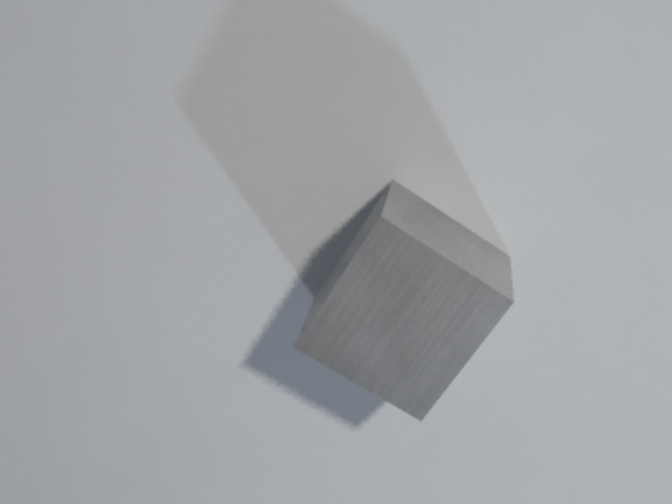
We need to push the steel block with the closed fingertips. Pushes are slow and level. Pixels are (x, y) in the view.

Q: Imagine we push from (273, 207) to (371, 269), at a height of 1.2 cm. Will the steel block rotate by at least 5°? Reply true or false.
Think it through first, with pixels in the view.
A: In the view, it goes mostly right.
The center of mass is at (406, 299). Projected to the push's height, it's at (408, 290).
The push's line passes through the center of mass.
Pushing right, through the center of mass, slides it with almost no turn.
Answer: false
